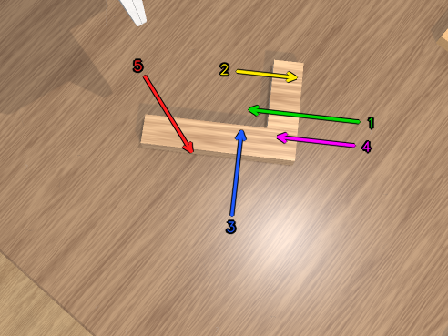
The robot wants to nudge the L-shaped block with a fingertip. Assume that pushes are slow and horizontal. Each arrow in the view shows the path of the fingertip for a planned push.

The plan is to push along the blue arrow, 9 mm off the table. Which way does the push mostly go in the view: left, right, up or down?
up

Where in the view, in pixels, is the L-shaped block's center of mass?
[240, 126]

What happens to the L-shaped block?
It slides along with almost no turn.
